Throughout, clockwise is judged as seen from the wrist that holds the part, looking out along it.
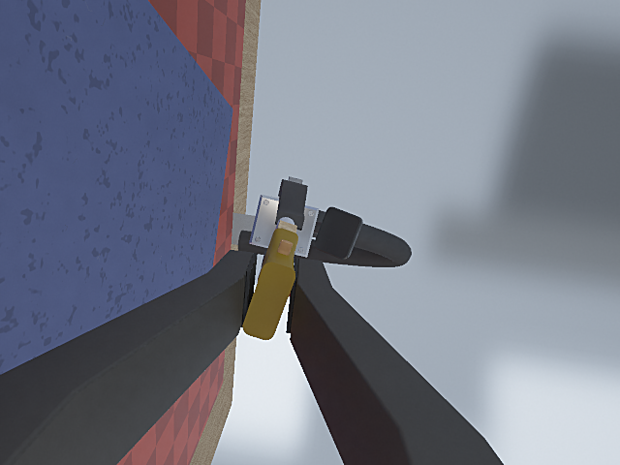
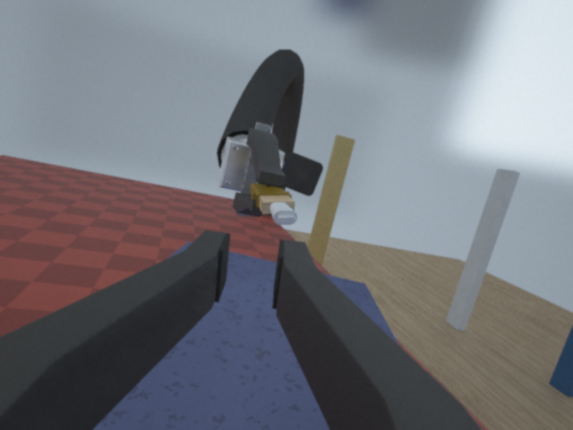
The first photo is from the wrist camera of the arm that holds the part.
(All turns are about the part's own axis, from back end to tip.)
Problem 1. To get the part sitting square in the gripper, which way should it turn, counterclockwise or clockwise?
counterclockwise

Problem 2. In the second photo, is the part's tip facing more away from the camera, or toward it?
toward
